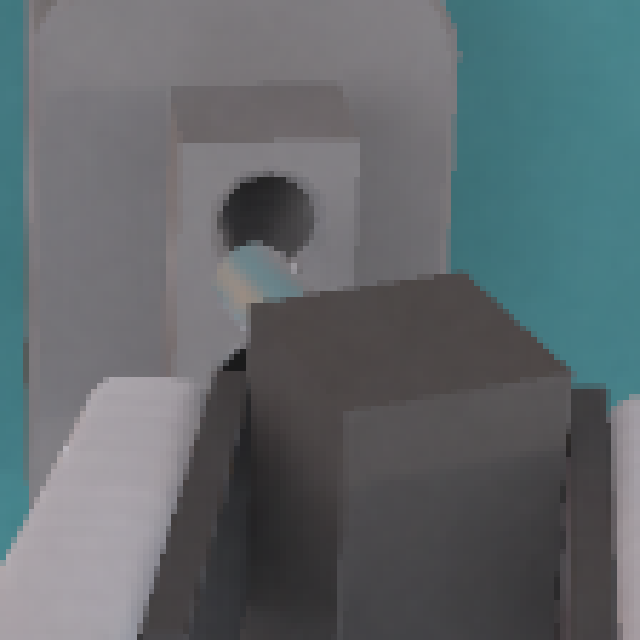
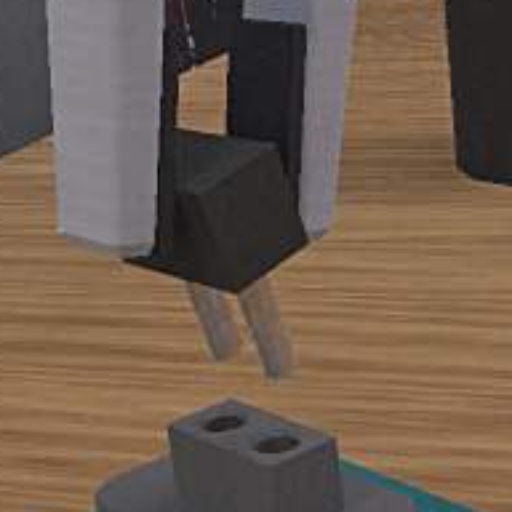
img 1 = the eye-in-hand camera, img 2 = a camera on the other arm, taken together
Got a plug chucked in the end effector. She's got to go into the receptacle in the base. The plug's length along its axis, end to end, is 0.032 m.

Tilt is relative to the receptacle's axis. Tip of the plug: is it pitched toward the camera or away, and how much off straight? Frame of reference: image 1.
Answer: Toward, 3°
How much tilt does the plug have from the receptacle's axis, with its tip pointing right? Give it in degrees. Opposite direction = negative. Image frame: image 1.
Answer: -14
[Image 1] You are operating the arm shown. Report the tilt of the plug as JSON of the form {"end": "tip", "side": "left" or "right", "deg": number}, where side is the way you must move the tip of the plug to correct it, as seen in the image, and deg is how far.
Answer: {"end": "tip", "side": "right", "deg": 14}
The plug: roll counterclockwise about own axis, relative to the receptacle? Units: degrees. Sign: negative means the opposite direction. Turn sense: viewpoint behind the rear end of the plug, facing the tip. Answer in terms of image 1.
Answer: 0
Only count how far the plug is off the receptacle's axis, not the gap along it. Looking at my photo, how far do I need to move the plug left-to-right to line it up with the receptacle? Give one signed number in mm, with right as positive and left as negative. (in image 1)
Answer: +2 mm
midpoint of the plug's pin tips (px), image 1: (248, 366)
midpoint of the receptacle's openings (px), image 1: (265, 308)
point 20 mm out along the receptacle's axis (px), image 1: (298, 445)
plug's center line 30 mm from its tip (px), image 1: (441, 596)
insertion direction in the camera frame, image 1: [-0.24, -0.27, 0.93]
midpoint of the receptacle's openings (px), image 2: (249, 430)
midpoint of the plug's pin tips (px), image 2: (254, 359)
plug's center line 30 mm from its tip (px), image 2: (180, 166)
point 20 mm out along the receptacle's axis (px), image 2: (230, 295)
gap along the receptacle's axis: 10 mm
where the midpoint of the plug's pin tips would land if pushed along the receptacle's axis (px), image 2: (263, 426)
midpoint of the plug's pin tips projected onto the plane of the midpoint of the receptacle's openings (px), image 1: (234, 300)
